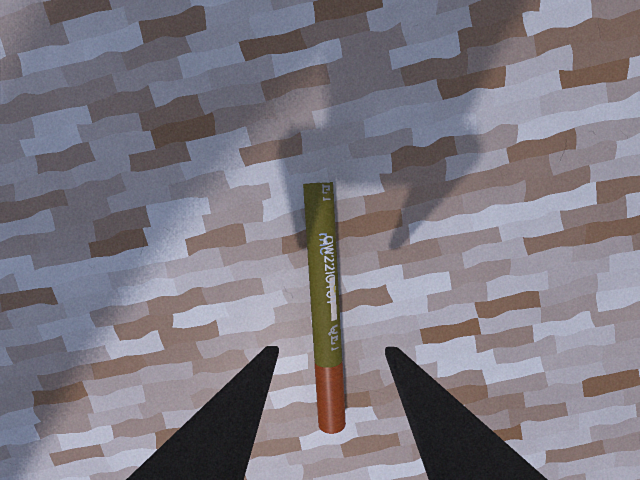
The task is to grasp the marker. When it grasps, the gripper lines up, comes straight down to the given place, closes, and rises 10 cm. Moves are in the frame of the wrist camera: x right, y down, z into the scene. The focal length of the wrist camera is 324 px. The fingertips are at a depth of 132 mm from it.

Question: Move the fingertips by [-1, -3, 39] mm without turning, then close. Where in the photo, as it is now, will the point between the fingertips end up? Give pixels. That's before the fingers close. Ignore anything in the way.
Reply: [327, 320]

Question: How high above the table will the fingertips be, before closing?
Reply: 19 mm

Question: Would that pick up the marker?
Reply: No
